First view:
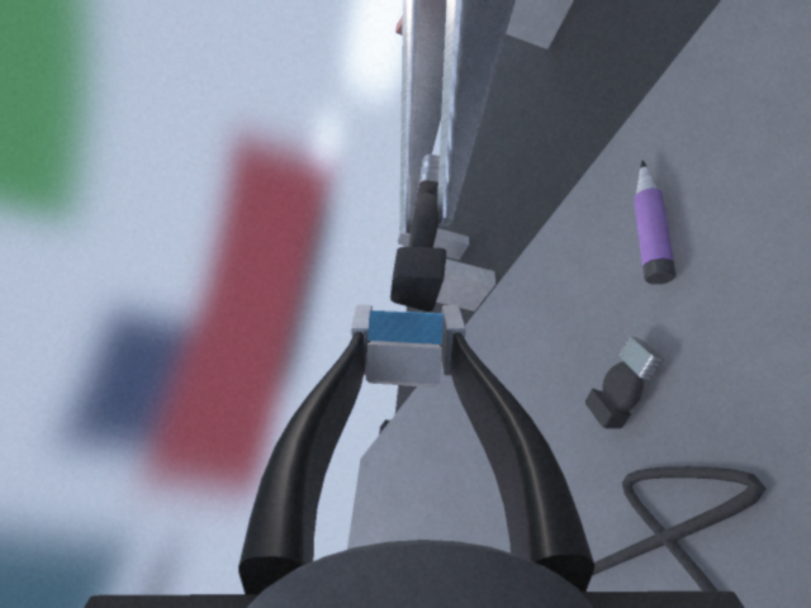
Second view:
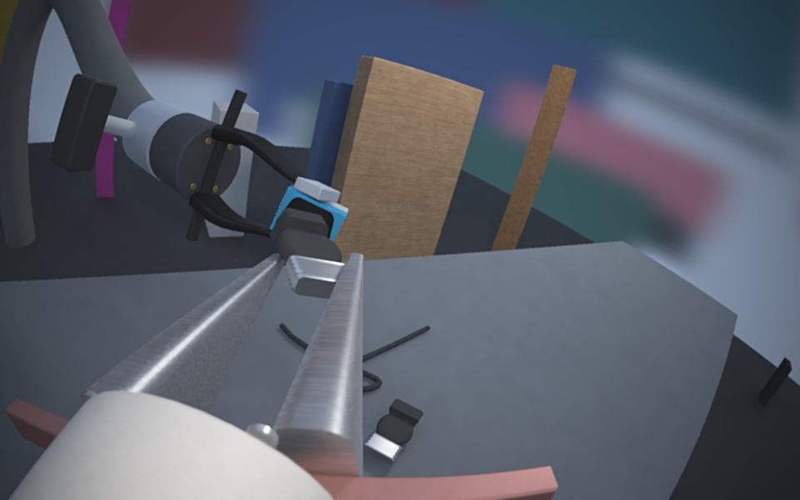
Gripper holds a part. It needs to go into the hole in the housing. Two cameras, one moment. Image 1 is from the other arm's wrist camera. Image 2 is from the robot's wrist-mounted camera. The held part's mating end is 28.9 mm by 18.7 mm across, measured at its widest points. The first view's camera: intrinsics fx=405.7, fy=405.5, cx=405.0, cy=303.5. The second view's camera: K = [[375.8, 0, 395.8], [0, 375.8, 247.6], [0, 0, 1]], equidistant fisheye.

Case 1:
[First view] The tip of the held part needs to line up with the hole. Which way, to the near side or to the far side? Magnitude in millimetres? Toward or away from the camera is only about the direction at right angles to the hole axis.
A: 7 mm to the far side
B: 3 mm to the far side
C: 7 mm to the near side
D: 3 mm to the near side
B
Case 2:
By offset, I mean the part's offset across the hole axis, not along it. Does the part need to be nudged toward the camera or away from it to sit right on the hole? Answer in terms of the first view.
Away from it
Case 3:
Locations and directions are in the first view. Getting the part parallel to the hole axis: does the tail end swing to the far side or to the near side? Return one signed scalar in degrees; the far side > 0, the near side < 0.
-25
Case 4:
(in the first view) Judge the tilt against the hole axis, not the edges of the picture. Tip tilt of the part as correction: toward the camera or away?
As correction, the tip should be tilted 25° away from the camera.
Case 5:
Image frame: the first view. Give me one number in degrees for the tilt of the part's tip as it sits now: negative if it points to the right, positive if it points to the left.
+4°
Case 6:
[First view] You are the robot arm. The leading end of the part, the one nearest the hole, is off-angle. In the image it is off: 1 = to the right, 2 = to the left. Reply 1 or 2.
2
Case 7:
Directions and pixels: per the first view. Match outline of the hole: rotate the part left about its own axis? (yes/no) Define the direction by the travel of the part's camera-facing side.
yes
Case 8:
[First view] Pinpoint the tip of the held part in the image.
x=414, y=293
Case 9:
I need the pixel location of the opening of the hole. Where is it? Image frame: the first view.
x=409, y=312
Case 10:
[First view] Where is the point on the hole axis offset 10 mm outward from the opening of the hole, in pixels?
x=410, y=287
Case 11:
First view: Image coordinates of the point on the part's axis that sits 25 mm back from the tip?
x=421, y=241
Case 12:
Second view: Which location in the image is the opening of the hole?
x=306, y=222
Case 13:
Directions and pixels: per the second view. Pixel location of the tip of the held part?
x=298, y=226
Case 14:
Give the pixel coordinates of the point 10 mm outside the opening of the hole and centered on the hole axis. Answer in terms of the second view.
x=303, y=226
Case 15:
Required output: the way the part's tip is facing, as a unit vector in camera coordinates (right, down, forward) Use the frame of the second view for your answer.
[-0.41, -0.48, 0.78]
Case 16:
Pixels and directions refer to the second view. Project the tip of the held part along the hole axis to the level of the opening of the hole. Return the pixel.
x=301, y=223
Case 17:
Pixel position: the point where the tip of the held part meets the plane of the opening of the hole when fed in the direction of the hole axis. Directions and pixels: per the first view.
x=413, y=312
